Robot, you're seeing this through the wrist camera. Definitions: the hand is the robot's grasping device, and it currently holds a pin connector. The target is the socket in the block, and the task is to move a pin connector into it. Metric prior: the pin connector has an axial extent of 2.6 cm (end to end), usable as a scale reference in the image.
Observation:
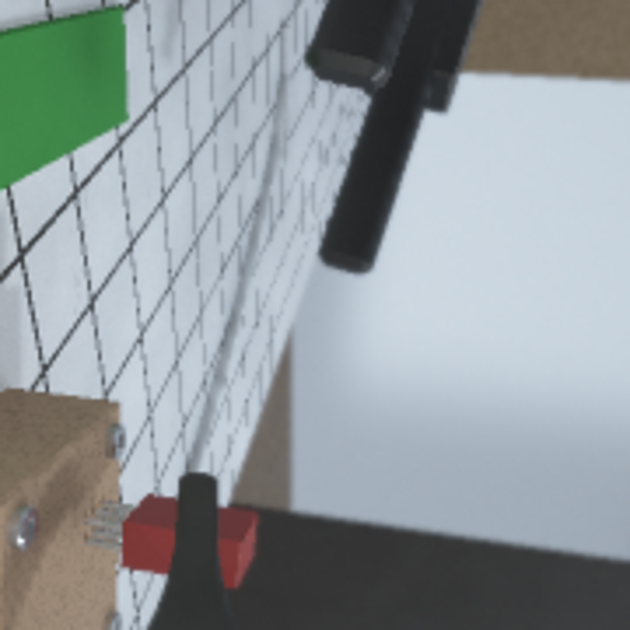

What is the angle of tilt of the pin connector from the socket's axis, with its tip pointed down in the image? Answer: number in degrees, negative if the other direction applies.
-1
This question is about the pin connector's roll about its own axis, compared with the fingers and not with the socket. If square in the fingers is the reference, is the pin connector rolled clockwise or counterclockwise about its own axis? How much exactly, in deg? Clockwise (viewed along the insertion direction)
Hard to tell from this view: somewhere between 26° clockwise and 6° counterclockwise. A closer look or another angle would help.
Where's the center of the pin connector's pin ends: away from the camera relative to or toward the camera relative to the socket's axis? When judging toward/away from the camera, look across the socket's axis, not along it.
toward
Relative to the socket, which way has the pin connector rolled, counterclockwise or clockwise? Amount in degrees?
Hard to tell from this view: somewhere between 10° clockwise and 22° counterclockwise. A closer look or another angle would help.
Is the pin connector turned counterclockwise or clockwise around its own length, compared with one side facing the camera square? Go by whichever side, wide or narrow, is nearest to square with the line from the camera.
counterclockwise
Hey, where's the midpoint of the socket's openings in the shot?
[94, 518]
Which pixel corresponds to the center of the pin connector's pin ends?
[95, 522]
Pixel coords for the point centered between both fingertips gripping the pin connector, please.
[198, 514]
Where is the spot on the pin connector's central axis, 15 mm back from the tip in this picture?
[183, 537]
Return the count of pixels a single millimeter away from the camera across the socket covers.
2.0
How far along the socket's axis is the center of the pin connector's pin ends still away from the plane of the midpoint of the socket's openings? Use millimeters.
2.3 mm
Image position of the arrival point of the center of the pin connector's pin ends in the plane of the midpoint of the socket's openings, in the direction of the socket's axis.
[81, 520]
